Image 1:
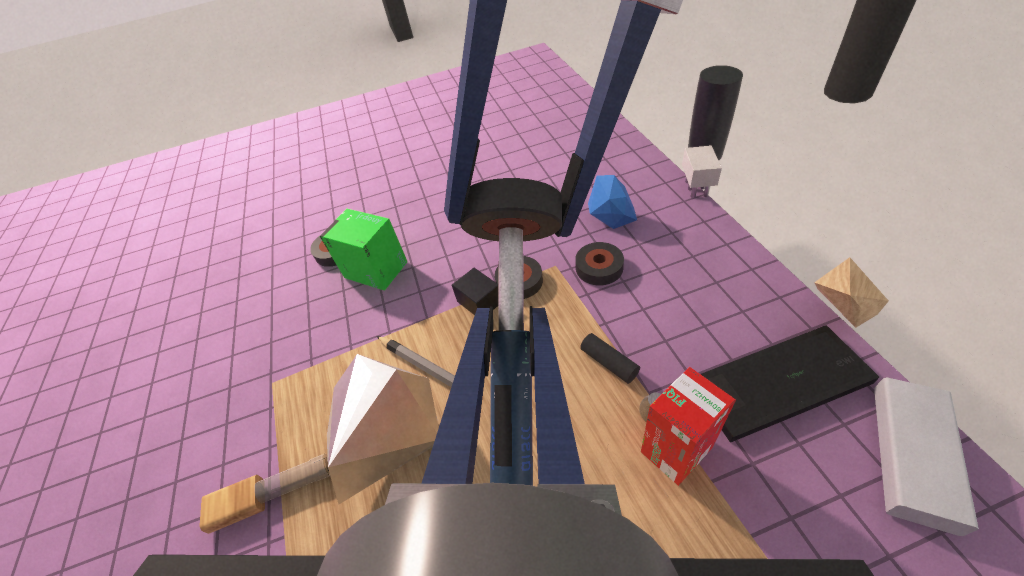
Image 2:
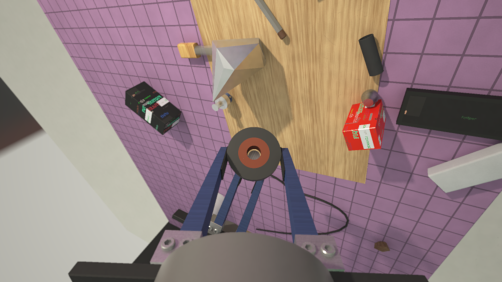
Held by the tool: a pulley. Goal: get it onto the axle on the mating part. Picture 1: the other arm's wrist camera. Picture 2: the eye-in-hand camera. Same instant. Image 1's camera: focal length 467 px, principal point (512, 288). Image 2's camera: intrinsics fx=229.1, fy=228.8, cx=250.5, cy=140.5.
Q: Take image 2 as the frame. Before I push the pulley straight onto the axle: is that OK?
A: Yes. It's lined up and straight, so guide it straight on.
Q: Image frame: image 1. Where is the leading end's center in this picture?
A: (511, 227)
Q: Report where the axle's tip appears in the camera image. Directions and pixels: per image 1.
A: (510, 231)
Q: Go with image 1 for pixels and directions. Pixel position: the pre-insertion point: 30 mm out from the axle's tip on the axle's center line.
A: (510, 162)
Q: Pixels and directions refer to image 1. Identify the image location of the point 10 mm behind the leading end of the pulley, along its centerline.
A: (511, 204)
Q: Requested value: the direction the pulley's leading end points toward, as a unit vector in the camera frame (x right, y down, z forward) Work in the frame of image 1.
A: [0.00, 0.98, -0.19]
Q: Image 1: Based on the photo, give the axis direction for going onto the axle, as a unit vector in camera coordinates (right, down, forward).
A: [0.00, 0.98, -0.19]
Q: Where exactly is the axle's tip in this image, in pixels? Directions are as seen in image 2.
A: (254, 156)
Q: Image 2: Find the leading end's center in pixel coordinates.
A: (254, 155)
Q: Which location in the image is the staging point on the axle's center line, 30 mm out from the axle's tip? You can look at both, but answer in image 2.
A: (253, 147)
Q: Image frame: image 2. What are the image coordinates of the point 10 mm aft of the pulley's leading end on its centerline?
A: (253, 153)
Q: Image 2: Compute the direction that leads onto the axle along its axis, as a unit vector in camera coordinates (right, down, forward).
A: [0.04, 0.27, 0.96]
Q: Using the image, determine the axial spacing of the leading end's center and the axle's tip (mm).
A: 1.4 mm
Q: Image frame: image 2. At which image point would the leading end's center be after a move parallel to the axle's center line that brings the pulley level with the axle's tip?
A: (254, 156)
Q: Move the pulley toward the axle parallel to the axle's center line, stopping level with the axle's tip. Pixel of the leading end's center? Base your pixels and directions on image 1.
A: (511, 231)
